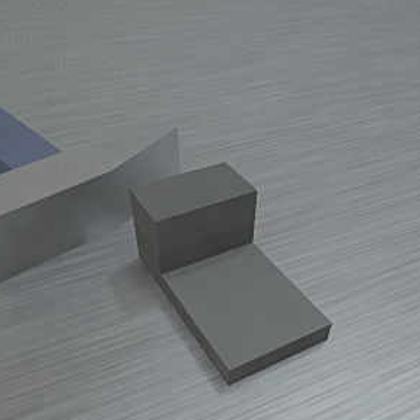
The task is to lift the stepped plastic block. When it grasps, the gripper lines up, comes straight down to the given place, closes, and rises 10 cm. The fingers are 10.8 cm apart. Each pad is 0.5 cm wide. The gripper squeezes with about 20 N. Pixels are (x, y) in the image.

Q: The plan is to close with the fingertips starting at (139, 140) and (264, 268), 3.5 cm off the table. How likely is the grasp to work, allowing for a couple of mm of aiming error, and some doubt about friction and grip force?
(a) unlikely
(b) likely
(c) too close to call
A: c
